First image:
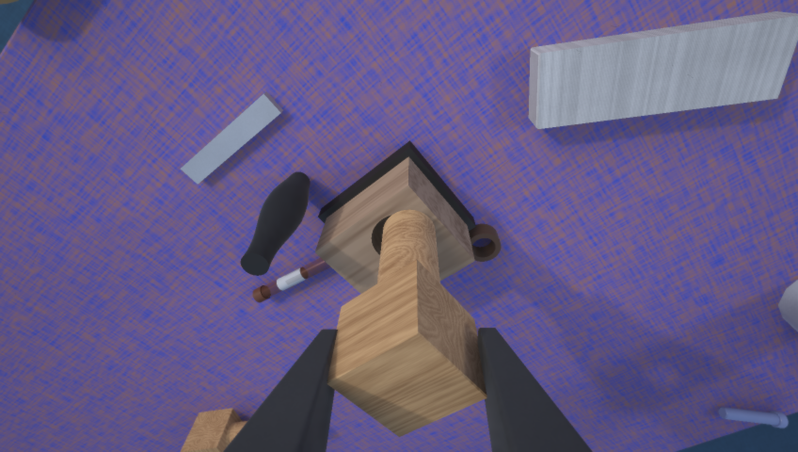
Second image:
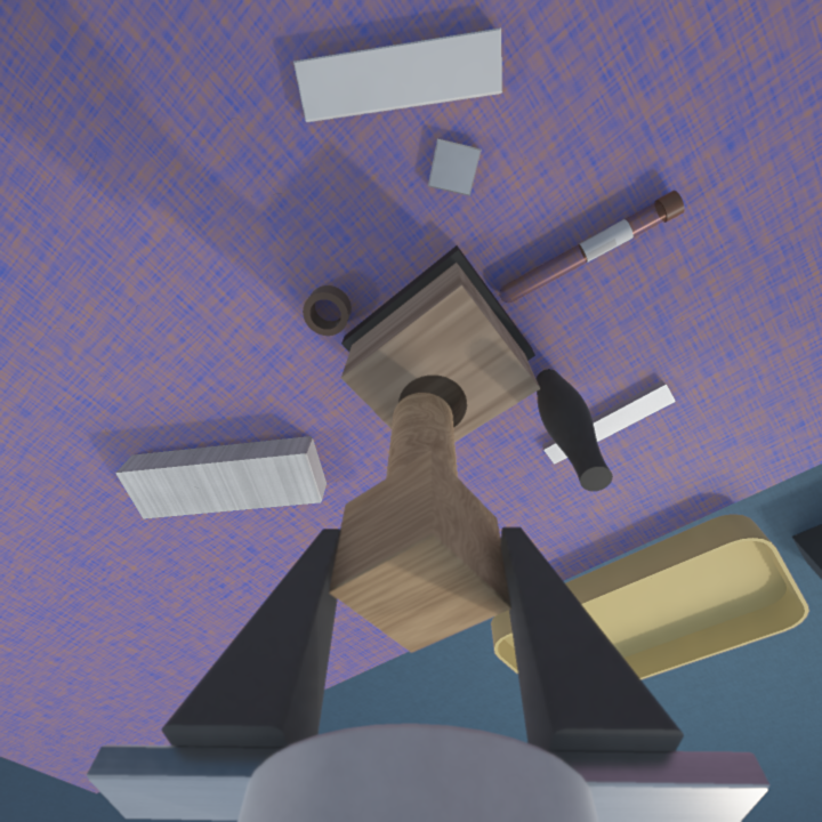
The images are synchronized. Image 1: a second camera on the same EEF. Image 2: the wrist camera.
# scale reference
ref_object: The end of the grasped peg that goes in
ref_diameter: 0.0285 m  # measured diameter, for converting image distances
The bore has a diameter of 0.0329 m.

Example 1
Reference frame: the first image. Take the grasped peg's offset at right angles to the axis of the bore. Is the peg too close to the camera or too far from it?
Too close
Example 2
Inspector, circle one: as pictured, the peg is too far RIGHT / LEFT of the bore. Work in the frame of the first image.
Right
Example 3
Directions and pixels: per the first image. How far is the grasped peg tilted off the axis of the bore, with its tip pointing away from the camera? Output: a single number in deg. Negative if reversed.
1
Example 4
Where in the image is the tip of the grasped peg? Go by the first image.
(409, 232)
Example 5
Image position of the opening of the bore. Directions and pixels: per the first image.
(400, 239)
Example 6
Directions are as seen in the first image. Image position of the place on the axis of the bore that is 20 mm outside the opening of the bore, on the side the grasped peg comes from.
(399, 261)
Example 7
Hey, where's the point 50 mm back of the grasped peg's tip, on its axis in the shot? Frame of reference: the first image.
(408, 293)
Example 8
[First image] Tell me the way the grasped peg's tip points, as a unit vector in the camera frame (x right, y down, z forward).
[0.03, -0.52, 0.85]
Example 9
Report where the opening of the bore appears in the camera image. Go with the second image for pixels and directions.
(432, 405)
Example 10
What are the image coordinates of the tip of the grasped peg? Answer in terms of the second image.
(422, 418)
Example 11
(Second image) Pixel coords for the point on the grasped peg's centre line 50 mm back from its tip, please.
(421, 488)
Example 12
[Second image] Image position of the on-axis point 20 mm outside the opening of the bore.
(433, 429)
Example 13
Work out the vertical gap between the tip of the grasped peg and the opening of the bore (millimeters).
2 mm
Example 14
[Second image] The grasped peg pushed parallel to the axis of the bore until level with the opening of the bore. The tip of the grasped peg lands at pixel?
(422, 416)
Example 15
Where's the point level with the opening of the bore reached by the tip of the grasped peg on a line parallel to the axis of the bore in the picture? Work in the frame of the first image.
(409, 230)
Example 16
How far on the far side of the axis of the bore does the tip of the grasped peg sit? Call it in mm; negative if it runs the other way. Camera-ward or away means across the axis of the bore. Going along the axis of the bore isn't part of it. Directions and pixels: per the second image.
6
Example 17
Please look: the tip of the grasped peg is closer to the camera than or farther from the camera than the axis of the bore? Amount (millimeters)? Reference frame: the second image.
Farther, 6 mm
